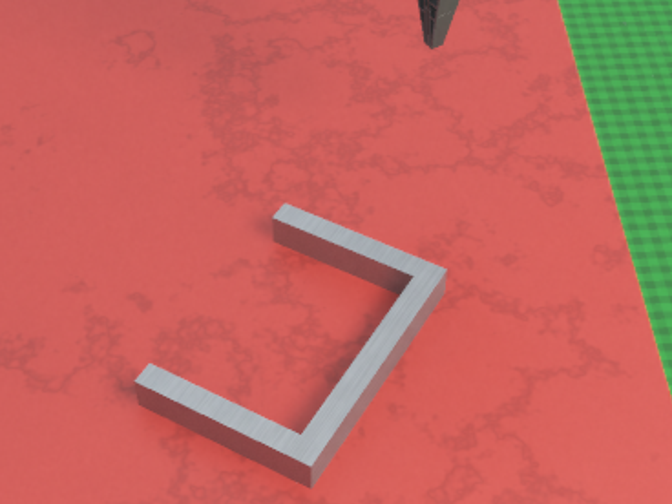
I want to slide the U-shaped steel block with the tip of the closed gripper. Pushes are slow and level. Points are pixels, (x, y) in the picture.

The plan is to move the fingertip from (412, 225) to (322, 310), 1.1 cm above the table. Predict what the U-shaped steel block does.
It slides, and turns counterclockwise by about 5° (seen from above).
